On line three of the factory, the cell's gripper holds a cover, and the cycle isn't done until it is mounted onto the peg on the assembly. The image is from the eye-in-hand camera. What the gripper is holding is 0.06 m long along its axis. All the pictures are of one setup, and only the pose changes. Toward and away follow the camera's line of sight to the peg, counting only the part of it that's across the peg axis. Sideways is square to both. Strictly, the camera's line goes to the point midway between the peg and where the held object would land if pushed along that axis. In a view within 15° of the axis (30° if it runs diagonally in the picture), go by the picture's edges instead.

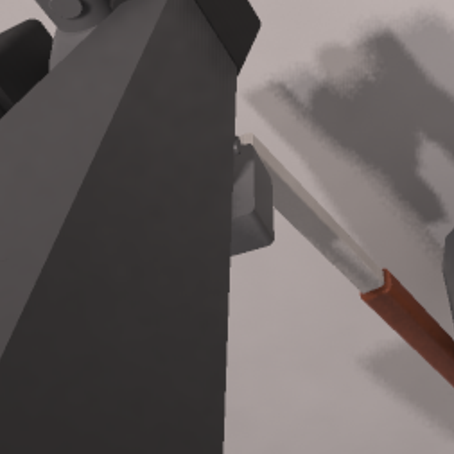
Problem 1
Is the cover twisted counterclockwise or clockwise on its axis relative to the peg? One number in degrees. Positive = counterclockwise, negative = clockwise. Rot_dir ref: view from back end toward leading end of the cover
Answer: 0

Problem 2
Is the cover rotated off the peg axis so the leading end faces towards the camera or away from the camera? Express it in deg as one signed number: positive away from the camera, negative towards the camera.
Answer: +5
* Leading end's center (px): [226, 222]

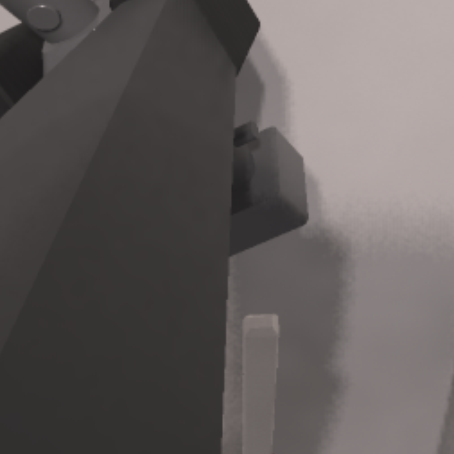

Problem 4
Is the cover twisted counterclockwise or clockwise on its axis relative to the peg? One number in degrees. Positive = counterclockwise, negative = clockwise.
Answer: 0

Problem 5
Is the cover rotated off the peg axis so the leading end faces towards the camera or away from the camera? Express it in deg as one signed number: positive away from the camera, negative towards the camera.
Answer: +3
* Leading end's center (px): [263, 206]

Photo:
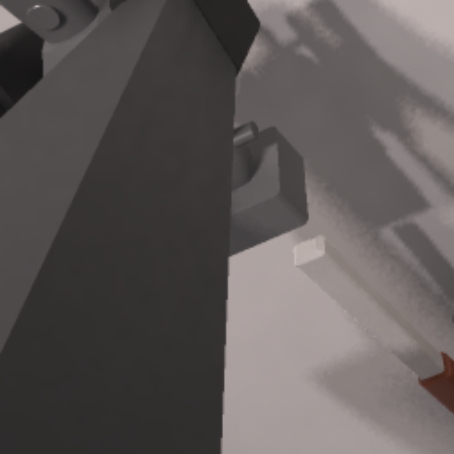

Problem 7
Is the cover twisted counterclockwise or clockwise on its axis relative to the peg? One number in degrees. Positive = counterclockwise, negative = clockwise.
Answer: 0

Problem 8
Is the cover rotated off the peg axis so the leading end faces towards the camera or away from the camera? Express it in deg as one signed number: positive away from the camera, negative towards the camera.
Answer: 0
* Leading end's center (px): [263, 206]

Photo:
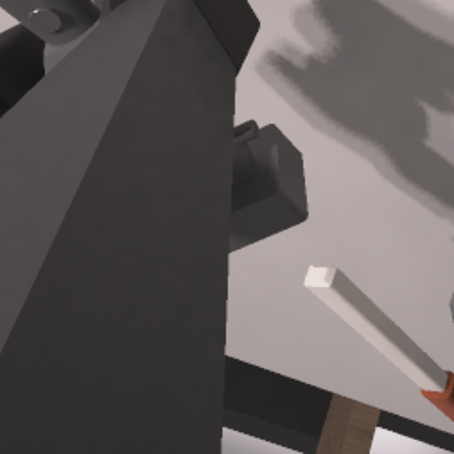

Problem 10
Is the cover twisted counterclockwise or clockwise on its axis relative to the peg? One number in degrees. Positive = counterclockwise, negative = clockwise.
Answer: +26

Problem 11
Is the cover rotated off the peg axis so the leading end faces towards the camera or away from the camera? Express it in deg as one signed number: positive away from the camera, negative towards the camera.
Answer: +1
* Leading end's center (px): [263, 203]
